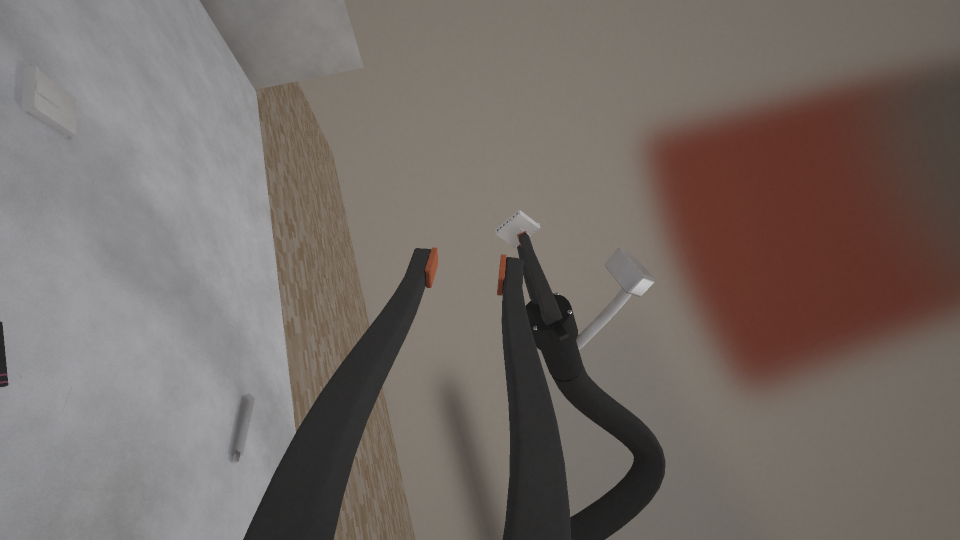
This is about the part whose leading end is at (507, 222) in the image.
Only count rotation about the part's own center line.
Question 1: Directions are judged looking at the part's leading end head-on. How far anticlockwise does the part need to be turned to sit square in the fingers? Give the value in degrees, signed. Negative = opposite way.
17
